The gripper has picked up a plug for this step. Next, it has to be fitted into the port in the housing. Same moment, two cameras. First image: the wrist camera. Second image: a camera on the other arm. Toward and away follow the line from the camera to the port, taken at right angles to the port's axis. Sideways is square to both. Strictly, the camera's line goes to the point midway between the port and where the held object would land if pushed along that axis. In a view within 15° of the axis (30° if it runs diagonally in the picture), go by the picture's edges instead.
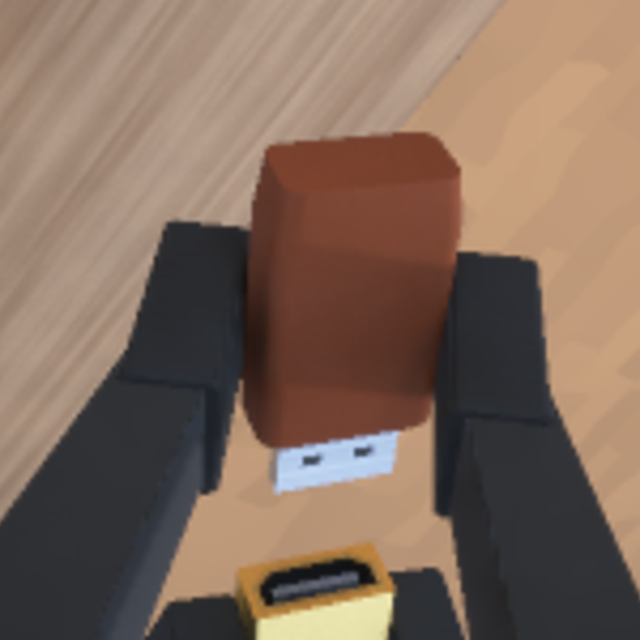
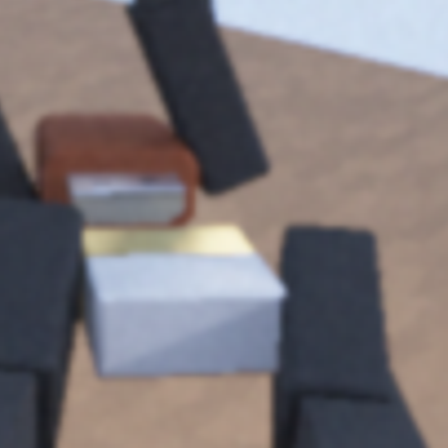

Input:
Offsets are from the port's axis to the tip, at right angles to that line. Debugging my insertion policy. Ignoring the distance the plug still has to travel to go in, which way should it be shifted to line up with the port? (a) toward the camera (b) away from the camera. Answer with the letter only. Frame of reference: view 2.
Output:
b
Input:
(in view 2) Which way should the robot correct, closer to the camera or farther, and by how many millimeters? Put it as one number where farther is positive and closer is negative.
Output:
+2.3 mm
